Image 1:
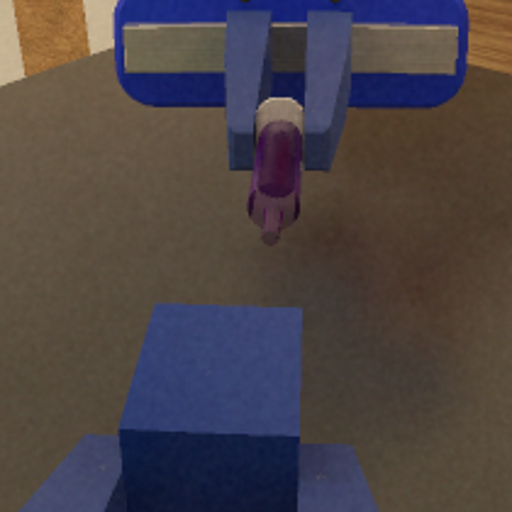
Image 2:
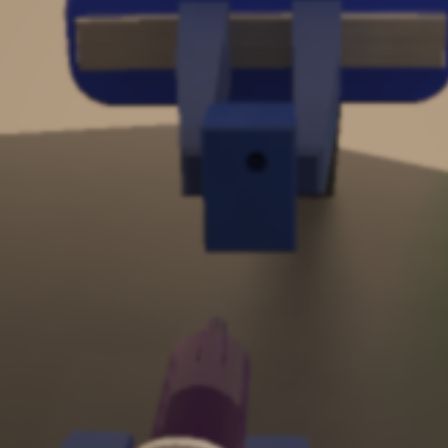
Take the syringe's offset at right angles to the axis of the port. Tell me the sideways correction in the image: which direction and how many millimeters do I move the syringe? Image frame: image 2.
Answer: Right, 5 mm

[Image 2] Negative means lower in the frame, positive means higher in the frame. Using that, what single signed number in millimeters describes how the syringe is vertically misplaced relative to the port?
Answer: -13 mm

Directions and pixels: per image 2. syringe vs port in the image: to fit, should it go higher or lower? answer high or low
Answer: high
